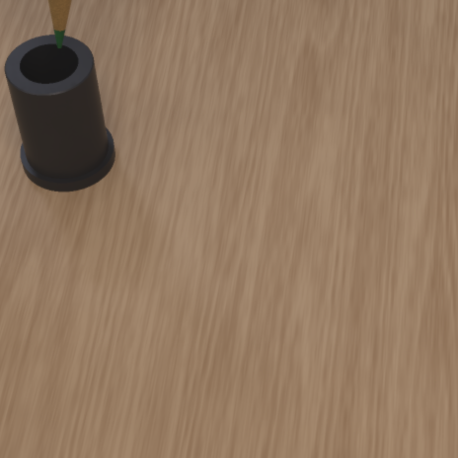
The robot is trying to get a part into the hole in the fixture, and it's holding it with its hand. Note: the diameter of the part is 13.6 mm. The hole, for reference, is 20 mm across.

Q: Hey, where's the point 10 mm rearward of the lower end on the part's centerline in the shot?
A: [59, 20]
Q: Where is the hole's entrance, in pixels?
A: [49, 63]
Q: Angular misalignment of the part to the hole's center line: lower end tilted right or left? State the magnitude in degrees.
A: 10.5° left
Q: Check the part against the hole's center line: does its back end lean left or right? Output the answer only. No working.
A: right
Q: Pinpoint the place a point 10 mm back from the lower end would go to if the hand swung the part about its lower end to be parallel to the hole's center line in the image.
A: [54, 24]
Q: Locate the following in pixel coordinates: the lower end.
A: [59, 47]
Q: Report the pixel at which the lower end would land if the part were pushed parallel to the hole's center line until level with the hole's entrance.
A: [63, 67]
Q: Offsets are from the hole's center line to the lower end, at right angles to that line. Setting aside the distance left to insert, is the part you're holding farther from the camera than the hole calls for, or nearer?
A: Nearer
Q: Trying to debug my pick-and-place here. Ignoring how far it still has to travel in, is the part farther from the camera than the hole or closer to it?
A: Closer
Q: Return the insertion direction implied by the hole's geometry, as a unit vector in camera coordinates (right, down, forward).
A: [0.00, 0.60, 0.80]
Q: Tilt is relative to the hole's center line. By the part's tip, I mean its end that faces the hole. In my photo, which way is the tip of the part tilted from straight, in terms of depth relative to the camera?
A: Toward the camera
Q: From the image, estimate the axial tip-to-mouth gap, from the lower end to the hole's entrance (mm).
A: 9.2
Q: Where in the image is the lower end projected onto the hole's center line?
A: [44, 42]
